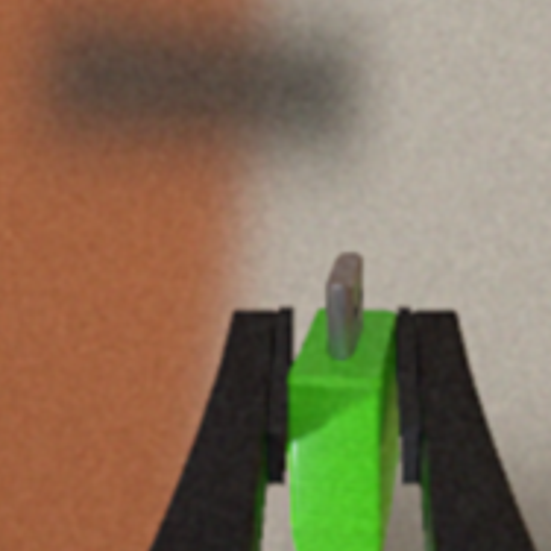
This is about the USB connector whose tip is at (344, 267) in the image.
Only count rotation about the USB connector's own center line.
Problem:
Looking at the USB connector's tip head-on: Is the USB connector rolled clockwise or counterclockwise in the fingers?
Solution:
clockwise
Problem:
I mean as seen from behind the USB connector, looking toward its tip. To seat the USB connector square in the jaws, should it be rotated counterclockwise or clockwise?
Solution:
clockwise
